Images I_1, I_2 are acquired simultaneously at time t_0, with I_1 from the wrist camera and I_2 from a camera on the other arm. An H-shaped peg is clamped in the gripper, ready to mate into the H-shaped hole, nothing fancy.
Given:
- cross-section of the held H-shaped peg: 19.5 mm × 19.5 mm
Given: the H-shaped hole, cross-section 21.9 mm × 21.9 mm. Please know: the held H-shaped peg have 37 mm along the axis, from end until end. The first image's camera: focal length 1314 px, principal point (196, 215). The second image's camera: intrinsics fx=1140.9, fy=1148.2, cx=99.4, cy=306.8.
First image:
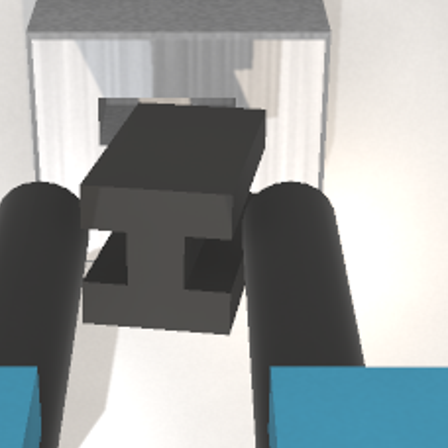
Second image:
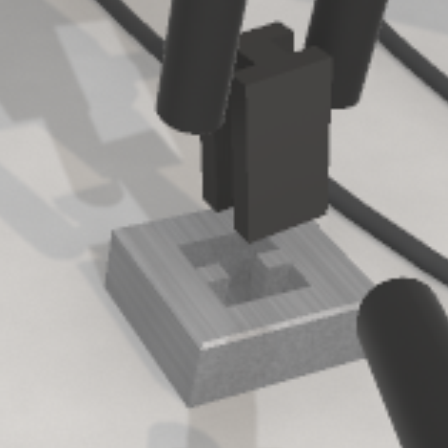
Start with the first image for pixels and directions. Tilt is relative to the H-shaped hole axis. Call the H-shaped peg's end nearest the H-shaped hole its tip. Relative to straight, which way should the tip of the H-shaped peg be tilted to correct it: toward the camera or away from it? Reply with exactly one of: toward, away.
toward

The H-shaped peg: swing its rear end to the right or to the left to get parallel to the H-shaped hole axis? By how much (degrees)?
10° right

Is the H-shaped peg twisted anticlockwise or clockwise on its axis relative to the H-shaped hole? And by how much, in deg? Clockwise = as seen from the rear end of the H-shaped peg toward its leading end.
0°

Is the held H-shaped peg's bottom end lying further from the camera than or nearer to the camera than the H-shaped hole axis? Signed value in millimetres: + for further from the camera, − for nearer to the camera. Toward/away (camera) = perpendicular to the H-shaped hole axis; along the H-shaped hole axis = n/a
-5
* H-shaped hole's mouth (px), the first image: (167, 160)
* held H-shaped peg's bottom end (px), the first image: (201, 166)
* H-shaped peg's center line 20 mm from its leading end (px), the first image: (178, 213)
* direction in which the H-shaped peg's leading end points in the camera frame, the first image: [0.16, -0.36, 0.92]
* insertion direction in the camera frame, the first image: [0.00, -0.47, 0.88]
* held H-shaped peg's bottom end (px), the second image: (264, 207)
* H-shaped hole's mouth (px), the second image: (243, 265)
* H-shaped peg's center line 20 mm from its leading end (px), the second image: (263, 126)
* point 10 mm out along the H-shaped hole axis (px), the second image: (251, 229)
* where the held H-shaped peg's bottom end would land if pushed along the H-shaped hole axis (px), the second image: (254, 248)
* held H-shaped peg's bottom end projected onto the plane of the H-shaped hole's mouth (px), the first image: (201, 135)
